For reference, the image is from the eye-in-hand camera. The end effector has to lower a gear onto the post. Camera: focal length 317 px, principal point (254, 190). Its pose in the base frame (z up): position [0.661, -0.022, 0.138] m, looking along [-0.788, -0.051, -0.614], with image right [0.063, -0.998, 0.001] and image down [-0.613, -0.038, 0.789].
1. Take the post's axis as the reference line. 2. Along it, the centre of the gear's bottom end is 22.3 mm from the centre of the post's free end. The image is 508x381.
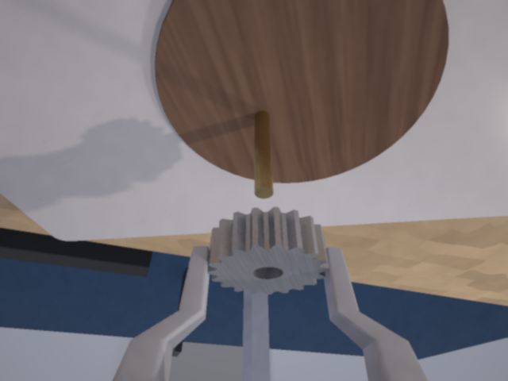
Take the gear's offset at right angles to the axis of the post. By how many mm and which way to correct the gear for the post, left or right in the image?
0.7 mm left
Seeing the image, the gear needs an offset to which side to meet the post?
The left
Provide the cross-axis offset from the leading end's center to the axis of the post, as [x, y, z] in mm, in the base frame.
[0.0, 0.7, 0.0]
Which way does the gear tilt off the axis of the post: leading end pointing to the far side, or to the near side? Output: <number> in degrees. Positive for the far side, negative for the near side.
0
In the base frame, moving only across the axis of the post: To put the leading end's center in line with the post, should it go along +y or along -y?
+y
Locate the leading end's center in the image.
(266, 238)
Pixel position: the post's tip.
(263, 193)
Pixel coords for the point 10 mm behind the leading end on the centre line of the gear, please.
(267, 262)
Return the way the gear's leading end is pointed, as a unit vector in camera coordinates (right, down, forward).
[-0.01, -0.79, 0.61]
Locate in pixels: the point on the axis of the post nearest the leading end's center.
(265, 238)
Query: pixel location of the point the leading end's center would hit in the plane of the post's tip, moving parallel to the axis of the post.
(265, 193)
